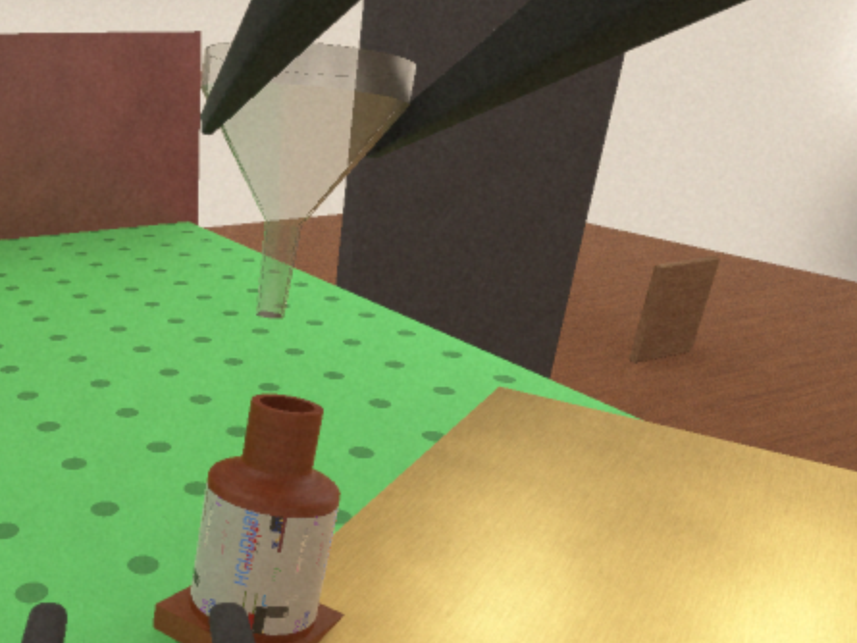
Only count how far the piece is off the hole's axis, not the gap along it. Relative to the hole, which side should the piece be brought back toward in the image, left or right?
Right
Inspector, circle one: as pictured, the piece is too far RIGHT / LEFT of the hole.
Left
